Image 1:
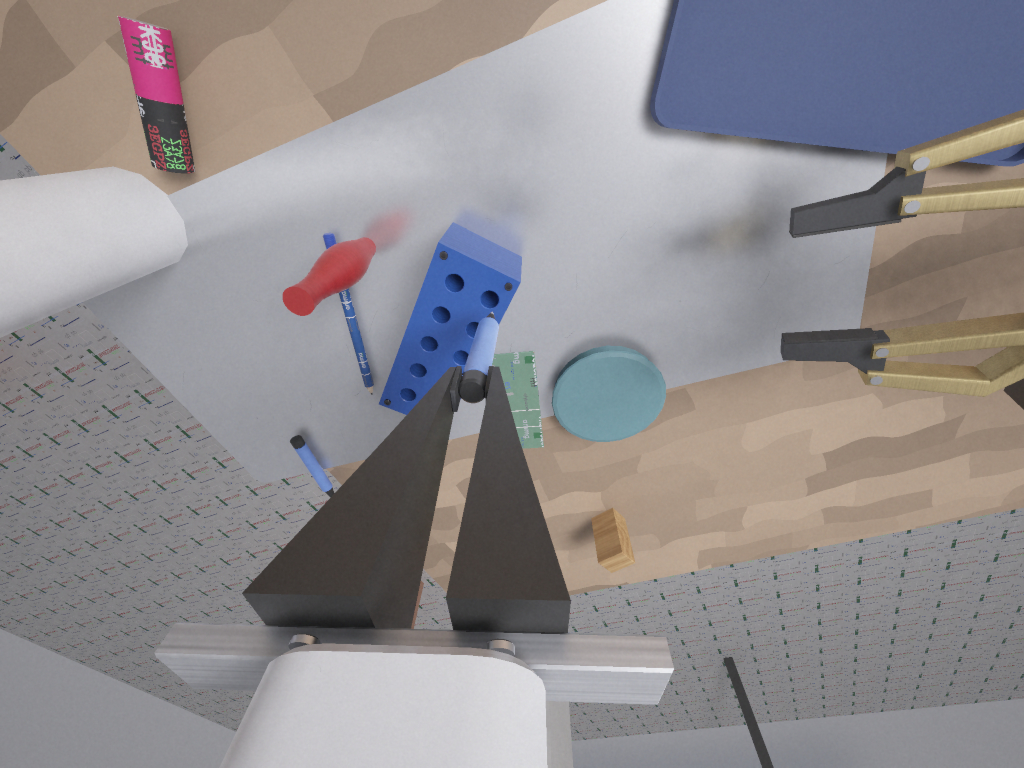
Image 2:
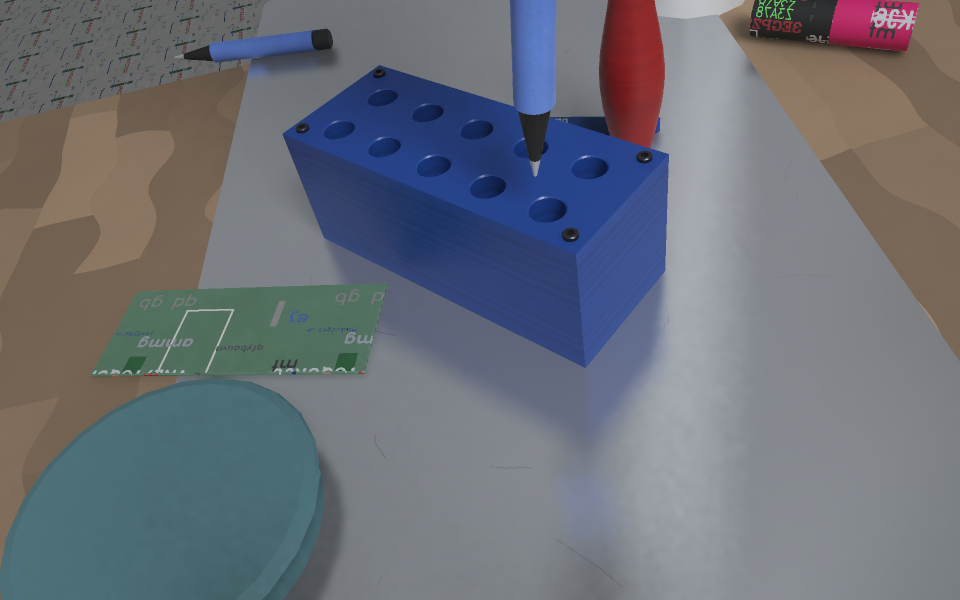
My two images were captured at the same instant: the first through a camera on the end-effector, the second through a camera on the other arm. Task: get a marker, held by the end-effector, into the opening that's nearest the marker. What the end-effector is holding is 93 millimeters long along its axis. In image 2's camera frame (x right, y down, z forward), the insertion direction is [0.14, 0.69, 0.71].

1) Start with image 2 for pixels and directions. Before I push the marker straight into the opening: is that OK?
Not yet. Tilt the marker's rear end 5° to the left, pivoting on its leading end. Shift the marker 2.4 mm to the right and 2.3 mm further from the camera. Then slide it straight in.

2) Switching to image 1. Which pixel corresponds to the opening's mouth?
[489, 299]

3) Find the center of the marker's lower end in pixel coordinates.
[492, 312]

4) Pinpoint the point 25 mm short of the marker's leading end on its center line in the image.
[488, 327]

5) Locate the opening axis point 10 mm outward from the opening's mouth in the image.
[488, 306]

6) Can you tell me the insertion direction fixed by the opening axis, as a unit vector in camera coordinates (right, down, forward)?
[0.04, -0.56, 0.83]

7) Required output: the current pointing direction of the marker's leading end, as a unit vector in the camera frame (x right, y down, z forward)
[0.04, -0.48, 0.88]

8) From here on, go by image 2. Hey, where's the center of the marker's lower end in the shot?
[535, 175]

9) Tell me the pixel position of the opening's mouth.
[547, 209]

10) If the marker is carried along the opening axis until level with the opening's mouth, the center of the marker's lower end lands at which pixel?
[540, 214]

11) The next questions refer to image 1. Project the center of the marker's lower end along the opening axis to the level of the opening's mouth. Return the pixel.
[494, 302]

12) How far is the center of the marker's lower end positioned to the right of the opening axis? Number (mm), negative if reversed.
3.1

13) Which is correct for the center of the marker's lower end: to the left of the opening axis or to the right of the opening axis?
right
